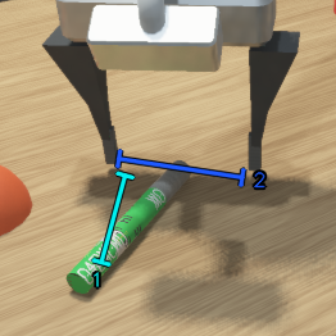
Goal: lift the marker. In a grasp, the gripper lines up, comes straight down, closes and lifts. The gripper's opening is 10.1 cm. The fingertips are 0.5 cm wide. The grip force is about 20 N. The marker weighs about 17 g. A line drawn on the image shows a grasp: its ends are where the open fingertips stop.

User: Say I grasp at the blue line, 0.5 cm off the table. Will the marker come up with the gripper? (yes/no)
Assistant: no
